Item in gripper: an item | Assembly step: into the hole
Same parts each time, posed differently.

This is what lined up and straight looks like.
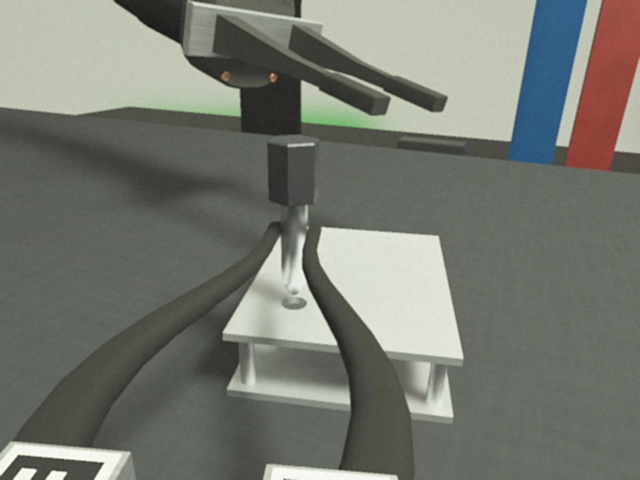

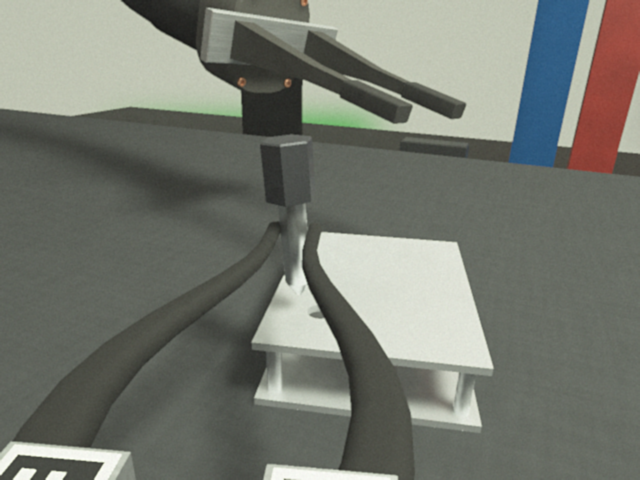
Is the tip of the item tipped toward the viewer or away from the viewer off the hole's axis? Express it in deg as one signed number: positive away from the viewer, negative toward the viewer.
-1

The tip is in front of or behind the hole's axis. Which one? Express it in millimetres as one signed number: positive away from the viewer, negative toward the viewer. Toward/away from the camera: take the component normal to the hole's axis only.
+1

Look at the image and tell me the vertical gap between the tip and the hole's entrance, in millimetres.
7 mm

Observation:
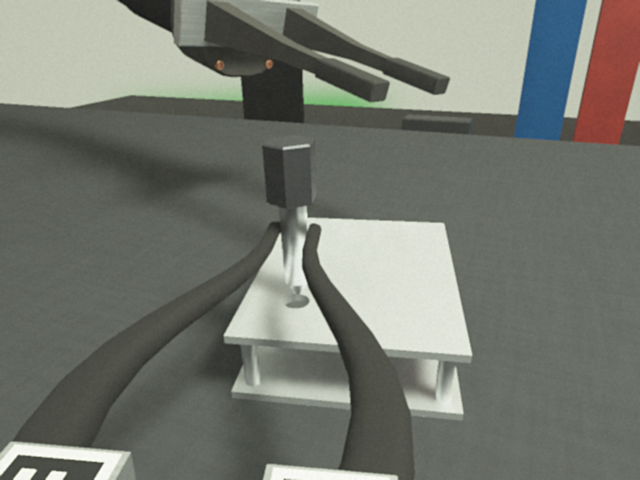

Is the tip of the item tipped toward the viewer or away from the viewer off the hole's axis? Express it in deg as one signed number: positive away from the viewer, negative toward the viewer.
0

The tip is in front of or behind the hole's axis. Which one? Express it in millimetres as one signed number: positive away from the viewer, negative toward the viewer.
+4

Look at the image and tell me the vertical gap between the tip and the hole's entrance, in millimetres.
1 mm

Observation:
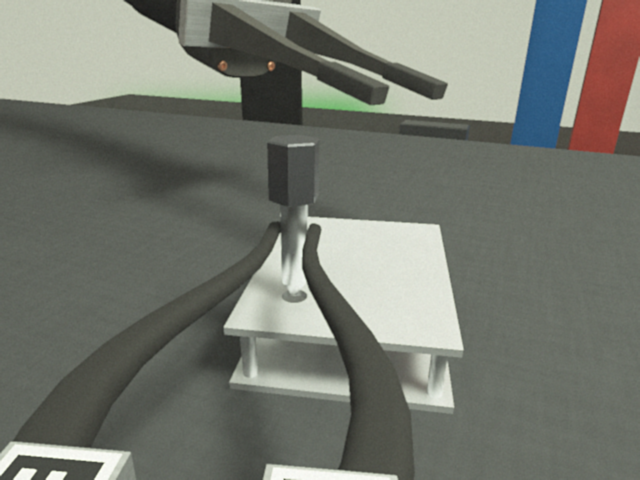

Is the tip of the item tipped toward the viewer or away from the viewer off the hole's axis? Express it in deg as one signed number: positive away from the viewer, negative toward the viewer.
-2

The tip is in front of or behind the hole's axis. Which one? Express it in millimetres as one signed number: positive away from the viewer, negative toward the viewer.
-1

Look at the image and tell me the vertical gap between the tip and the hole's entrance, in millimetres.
2 mm

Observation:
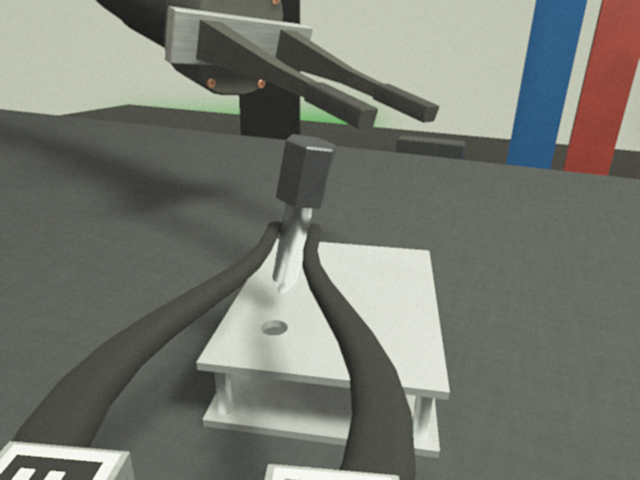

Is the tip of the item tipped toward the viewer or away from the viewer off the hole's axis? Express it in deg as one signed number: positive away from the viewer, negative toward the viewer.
+1

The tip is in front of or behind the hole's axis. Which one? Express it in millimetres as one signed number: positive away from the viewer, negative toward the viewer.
+10

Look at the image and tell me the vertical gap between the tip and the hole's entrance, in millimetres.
8 mm

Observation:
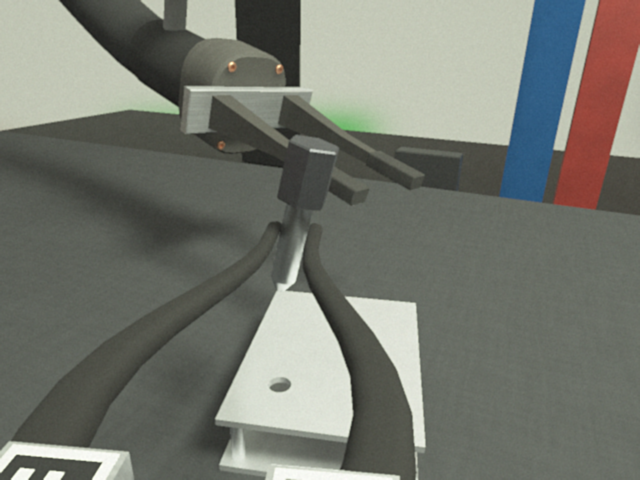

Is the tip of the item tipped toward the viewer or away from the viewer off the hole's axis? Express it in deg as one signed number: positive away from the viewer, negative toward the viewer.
+4

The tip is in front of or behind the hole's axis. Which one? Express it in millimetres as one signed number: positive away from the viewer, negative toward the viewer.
-3

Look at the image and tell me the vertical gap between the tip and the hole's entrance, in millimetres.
43 mm

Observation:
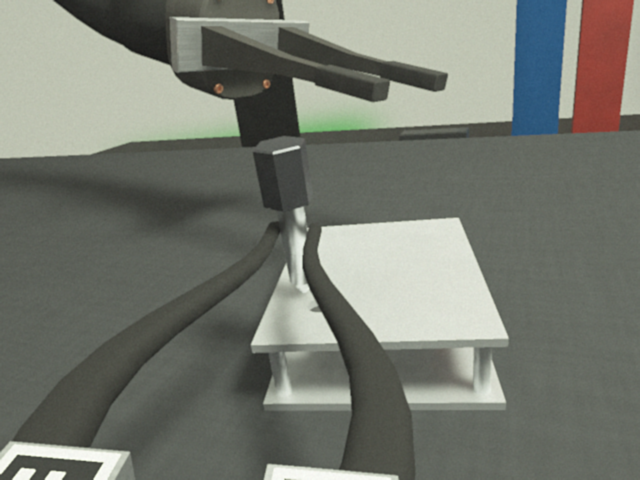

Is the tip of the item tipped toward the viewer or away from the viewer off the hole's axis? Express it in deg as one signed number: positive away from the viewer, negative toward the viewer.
+6

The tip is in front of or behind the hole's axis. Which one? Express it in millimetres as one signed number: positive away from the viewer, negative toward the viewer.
+9

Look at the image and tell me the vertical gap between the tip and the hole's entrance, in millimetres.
1 mm

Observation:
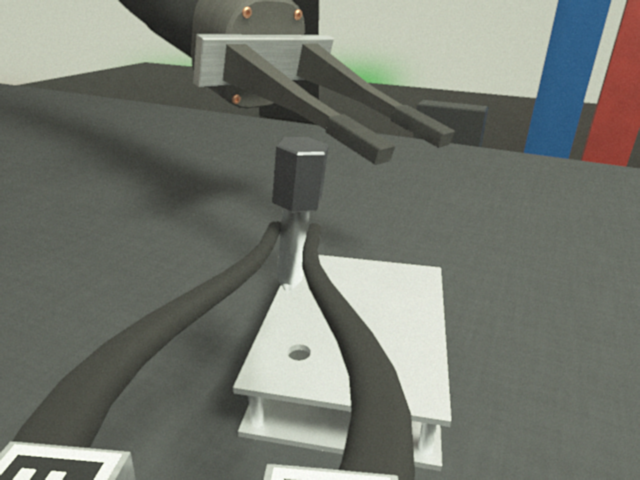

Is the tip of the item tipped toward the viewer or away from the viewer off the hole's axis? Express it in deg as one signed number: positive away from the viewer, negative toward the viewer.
+1

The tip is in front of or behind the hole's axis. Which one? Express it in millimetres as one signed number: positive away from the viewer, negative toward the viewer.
+1

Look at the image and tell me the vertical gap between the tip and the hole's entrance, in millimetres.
27 mm
